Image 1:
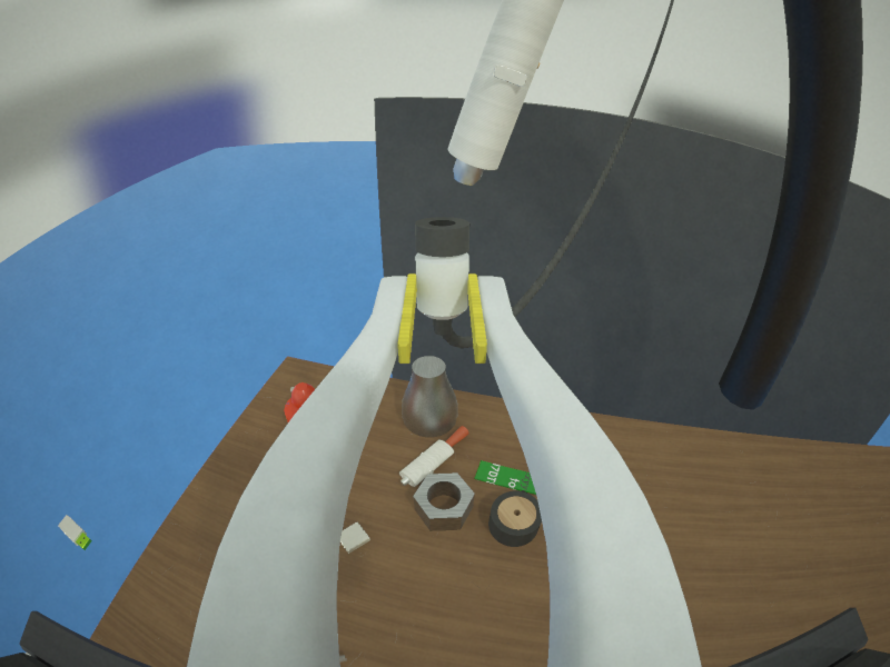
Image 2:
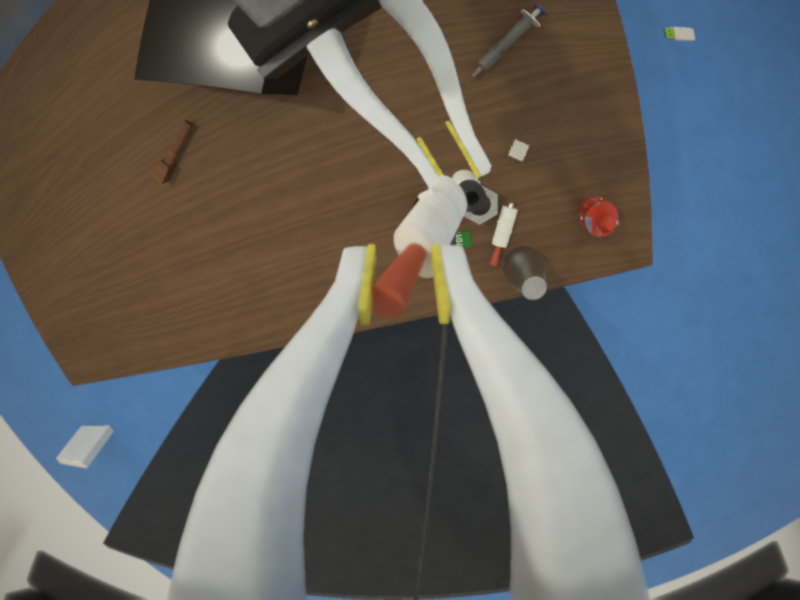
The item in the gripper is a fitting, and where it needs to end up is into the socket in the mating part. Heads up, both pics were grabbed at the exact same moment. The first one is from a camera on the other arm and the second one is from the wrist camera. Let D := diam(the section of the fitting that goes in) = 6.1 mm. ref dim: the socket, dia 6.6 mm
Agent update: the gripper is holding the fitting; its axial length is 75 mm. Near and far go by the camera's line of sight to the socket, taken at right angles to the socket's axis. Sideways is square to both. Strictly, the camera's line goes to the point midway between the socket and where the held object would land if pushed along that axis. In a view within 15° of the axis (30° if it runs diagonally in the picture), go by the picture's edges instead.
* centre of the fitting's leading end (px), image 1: (464,181)
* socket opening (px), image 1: (442,222)
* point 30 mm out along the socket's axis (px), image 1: (442,99)
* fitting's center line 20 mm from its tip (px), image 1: (496,93)
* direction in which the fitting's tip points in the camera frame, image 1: [-0.31, 0.77, 0.55]
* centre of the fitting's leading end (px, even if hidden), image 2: (453,190)
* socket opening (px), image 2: (471,198)
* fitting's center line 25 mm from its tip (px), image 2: (438,216)
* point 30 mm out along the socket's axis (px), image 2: (485,226)
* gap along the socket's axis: 12 mm
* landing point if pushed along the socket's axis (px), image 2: (450,181)
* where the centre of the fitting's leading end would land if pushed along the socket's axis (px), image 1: (463,234)

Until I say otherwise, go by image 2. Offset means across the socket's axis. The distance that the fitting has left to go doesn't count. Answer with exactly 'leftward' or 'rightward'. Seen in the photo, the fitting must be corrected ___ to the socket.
rightward

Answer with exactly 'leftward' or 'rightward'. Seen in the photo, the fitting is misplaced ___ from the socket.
leftward

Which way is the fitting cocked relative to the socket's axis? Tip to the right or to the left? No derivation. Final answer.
right

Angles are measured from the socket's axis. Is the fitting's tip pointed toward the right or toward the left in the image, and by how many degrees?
Toward the right, 18°

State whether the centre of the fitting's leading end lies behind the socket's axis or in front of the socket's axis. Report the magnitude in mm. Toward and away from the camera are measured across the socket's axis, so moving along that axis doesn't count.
in front, 11 mm

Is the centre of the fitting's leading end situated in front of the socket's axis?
yes

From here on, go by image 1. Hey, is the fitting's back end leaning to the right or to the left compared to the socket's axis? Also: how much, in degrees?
right, 18°

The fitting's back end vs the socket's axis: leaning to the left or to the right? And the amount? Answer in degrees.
right, 18°

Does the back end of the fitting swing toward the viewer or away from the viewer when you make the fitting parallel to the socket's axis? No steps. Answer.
away

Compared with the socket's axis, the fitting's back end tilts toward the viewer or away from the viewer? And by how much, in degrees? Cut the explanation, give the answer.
toward, 8°
